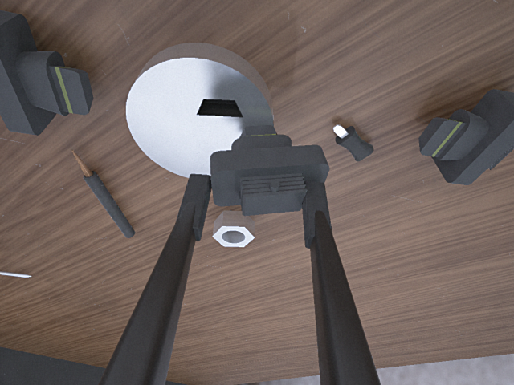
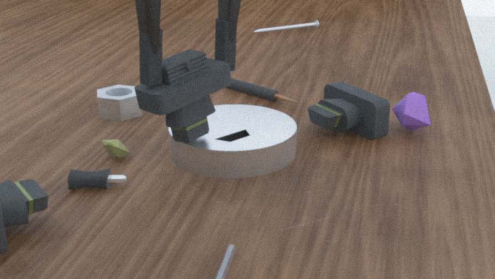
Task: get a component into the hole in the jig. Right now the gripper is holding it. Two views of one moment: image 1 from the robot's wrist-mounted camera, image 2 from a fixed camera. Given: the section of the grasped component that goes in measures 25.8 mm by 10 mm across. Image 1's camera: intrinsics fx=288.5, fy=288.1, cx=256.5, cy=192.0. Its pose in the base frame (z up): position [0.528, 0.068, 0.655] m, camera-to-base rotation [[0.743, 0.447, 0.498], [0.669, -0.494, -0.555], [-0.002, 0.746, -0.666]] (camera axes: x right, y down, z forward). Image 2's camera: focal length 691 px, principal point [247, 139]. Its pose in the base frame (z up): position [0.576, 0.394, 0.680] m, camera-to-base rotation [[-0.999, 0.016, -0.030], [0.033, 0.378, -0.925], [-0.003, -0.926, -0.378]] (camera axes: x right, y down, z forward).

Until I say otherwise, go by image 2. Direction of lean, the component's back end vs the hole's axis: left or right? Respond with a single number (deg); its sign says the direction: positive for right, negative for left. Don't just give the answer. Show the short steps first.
Tip at [195, 136]
50 mm back along its center line: [178, 60]
If it were straight, that would be at [192, 57]
The difference has a component of 13.3 px left
At about 1.69 px/mm, that's 13.3 / 1.69 = 7.9 mm
Its back end leans asin(7.9 / 50) = 9° that way, so its tip points right
=> -9
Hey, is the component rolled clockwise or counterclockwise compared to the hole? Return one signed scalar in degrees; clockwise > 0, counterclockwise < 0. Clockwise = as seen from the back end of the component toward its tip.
-1
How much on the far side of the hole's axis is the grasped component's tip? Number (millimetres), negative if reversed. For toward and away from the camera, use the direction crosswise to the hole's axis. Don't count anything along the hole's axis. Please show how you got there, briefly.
Image 2: tip at [195, 136], hole at [235, 136]
Image 1: tip at [258, 131], hole at [219, 108]
Let g be the gap along the axis, d the offset away from image 2's camera, and s the offset to the right in image 2
s ≈ -25.1 mm
In image 2 it looks 0.5 mm out along the axis: 0.93 g + 0.37 d + 0.01 s = 0.5
In image 1 it looks 8.5 mm out along the axis: 0.54 g + 0.75 d - 0.39 s = 8.5
Solving: g = 2.1 mm, d = -3.2 mm
=> -3.2
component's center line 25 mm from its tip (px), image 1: [265, 163]
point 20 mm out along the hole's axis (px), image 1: [215, 130]
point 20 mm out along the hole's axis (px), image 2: [234, 106]
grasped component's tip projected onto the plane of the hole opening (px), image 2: [195, 139]
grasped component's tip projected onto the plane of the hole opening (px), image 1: [258, 129]
